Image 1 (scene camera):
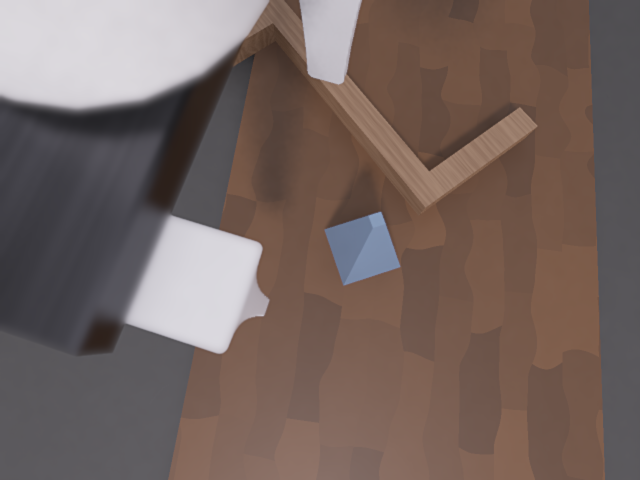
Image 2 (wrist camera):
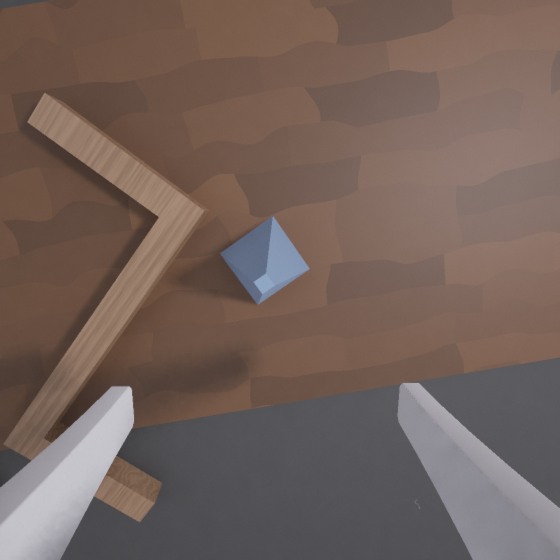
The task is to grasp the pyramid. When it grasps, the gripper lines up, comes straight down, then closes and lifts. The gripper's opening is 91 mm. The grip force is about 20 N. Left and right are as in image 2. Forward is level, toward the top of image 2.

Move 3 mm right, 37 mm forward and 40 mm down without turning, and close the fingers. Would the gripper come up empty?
No.
